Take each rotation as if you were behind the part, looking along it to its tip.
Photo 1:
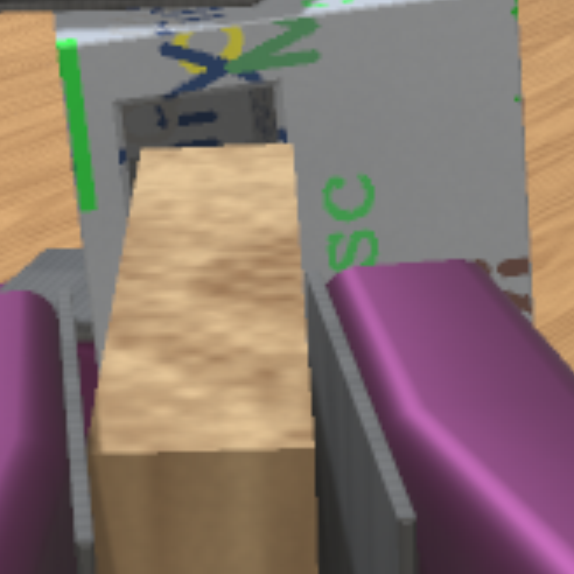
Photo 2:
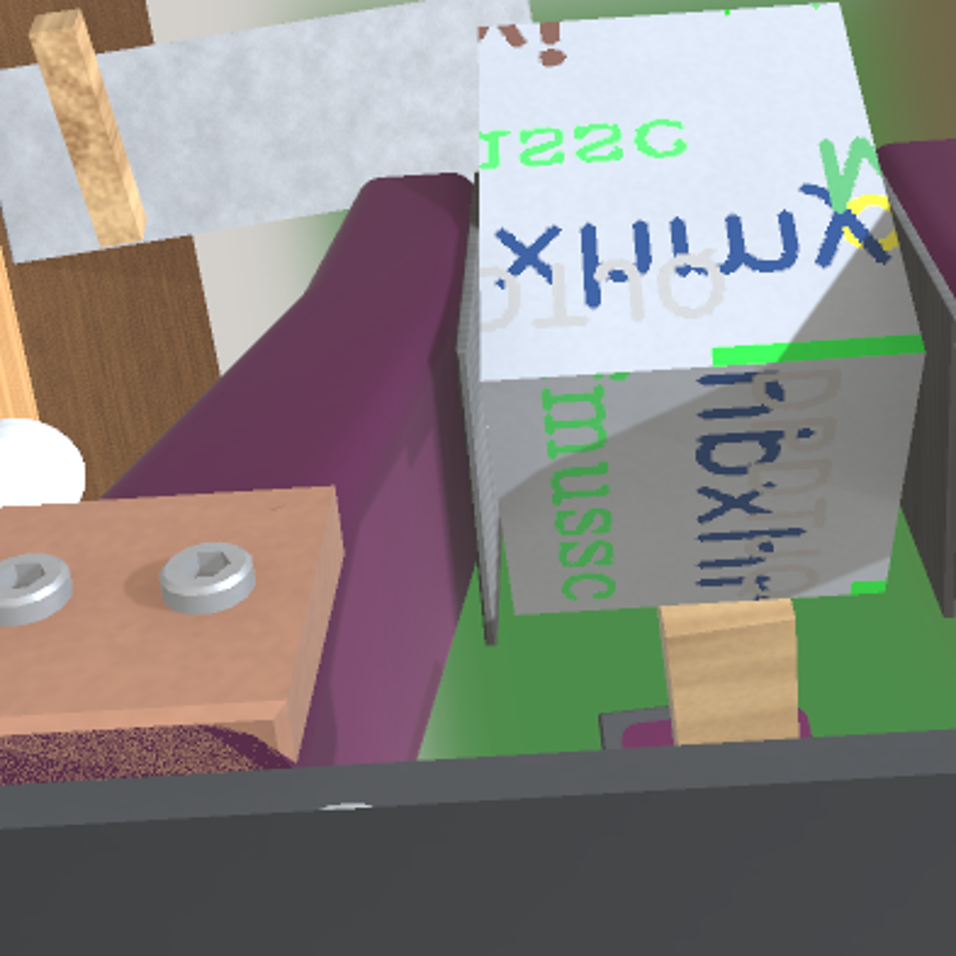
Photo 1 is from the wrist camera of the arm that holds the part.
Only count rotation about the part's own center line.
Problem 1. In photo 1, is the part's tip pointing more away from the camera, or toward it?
Away

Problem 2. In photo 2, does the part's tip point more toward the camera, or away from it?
Toward
